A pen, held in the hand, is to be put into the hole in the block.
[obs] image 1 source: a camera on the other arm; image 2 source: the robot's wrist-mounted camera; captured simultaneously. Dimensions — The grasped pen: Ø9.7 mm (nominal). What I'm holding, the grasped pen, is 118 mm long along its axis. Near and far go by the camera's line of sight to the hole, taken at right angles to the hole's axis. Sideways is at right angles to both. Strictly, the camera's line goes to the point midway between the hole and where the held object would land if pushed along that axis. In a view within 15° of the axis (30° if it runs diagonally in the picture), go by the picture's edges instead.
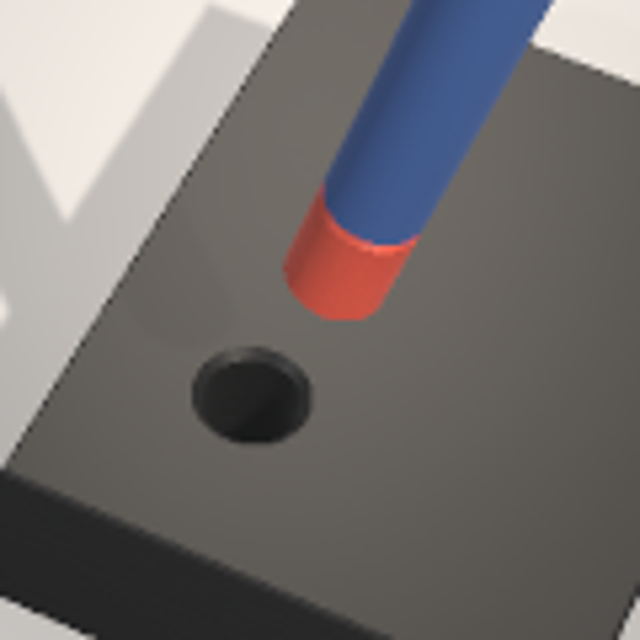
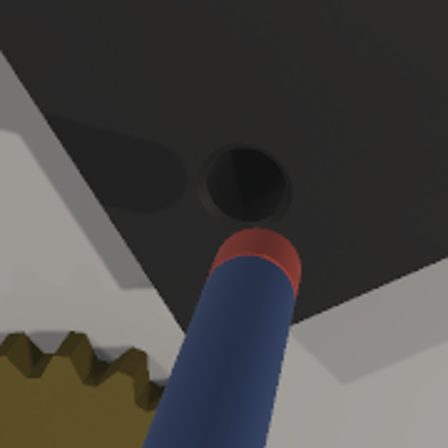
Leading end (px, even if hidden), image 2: (258, 266)
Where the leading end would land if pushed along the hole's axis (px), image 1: (300, 439)
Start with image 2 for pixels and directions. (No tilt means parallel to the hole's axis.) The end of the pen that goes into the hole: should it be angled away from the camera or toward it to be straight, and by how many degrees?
Toward the camera, 11°
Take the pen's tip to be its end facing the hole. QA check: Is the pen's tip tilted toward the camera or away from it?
The tip is tilted 11° away from the camera.
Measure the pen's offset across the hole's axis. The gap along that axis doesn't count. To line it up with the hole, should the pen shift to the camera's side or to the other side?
the other side
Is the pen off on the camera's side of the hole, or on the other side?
the camera's side
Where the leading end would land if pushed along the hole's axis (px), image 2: (299, 184)
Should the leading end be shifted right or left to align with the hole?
Left
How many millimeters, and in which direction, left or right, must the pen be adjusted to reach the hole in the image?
5.8 mm, left
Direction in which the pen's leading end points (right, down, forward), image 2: [-0.10, -0.26, 0.96]
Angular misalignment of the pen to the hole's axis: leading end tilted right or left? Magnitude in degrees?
3° left
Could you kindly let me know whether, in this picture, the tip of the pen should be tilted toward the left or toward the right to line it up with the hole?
The tip should be tilted toward the right.
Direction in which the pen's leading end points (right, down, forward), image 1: [-0.22, 0.42, 0.88]
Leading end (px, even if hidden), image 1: (331, 283)
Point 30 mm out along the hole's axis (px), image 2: (185, 292)
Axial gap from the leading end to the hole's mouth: 2.43 cm
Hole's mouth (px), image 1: (252, 395)
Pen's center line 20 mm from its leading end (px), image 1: (409, 137)
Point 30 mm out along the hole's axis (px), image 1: (284, 194)
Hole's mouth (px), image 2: (244, 188)
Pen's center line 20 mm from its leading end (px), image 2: (241, 323)
